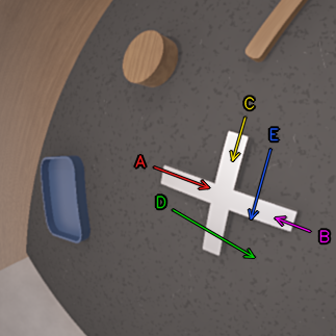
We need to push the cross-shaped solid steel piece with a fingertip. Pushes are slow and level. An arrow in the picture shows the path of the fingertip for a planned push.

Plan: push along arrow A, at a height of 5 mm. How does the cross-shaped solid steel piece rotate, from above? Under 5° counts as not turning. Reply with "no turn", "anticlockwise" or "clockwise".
no turn
